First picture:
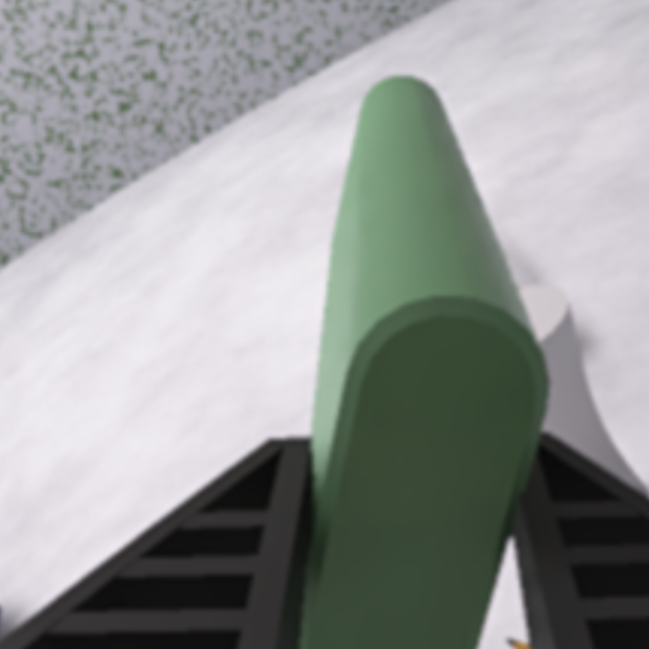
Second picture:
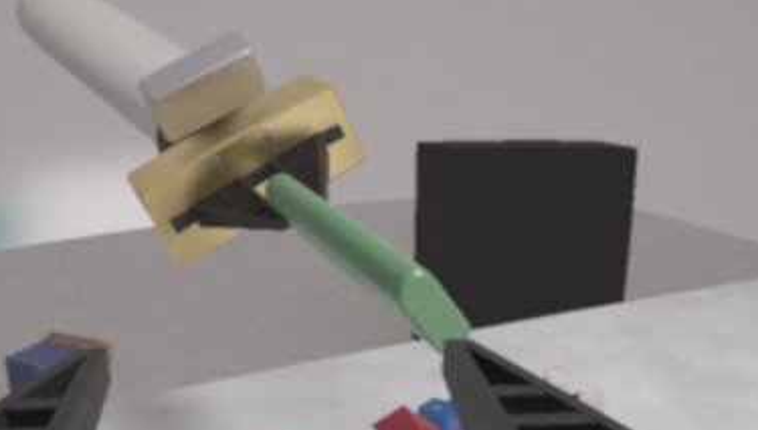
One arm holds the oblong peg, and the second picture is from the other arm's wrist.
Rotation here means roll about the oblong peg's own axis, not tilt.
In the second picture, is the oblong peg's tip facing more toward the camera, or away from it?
Toward

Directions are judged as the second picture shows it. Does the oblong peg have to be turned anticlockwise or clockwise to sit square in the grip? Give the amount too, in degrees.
Clockwise, 13.5 degrees
